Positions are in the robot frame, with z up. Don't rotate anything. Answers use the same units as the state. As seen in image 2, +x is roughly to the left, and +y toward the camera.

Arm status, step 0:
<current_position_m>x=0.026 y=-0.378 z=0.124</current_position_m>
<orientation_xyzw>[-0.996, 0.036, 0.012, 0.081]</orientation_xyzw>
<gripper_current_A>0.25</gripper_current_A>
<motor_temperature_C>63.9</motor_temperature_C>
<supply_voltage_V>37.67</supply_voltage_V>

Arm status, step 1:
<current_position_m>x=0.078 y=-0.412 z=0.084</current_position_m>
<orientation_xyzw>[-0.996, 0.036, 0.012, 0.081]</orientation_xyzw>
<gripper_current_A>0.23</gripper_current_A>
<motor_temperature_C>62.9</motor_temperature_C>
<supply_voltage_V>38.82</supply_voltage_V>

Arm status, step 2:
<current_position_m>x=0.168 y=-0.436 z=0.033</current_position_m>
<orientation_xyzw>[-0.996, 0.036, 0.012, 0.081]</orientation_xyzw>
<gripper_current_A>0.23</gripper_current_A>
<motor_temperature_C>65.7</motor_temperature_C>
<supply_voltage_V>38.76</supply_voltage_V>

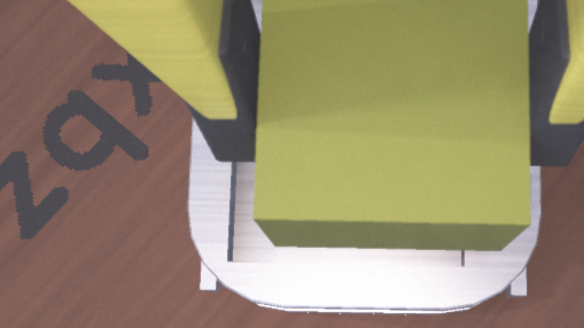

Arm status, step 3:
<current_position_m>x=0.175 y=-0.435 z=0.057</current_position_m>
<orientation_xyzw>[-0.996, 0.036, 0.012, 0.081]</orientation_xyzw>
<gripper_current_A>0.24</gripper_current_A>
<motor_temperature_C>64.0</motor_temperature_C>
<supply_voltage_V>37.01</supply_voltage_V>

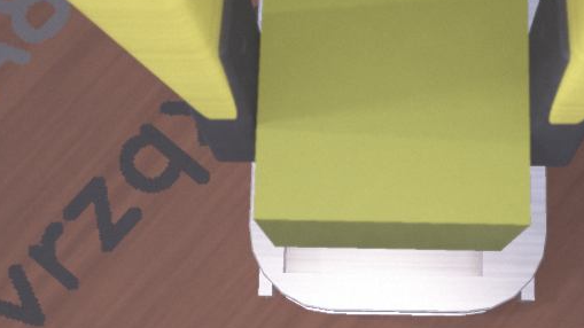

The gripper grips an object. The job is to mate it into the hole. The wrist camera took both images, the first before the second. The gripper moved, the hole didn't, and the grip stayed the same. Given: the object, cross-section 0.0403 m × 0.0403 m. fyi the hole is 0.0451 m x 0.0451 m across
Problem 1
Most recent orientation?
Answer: [-0.996, 0.036, 0.012, 0.081]
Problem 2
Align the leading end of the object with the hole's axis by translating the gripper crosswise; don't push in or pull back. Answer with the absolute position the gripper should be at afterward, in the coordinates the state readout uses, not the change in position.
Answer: x=0.175 y=-0.437 z=0.057
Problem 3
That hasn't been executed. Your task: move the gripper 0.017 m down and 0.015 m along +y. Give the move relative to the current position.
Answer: x=0.000 y=0.015 z=-0.017
